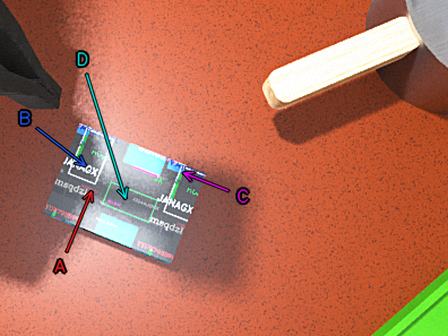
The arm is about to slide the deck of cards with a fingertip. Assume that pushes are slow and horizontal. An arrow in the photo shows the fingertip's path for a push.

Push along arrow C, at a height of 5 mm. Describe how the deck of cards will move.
It slides, and turns counterclockwise by about 20° (seen from above).
